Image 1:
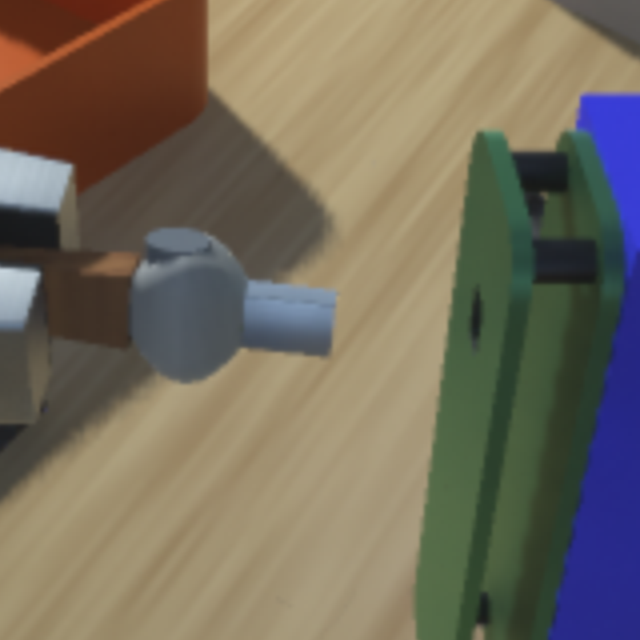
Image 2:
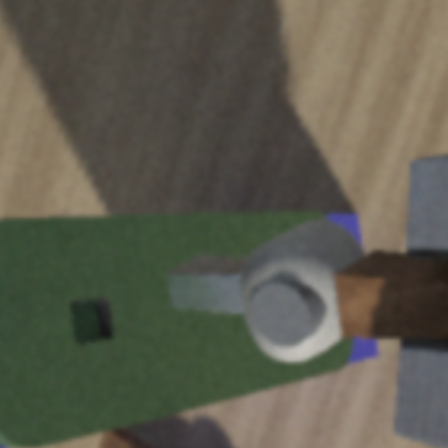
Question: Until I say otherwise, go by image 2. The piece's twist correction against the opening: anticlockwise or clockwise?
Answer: The twist correction is clockwise.
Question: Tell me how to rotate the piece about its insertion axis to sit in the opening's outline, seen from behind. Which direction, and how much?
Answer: Clockwise, 15 degrees
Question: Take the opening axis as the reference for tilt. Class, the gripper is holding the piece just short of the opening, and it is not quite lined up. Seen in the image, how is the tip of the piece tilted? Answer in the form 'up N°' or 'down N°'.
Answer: up 11°
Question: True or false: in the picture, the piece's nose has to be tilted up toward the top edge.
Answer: False
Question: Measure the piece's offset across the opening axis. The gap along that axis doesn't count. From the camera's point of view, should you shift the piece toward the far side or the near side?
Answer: The far side
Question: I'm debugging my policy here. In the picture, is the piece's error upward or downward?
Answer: Upward
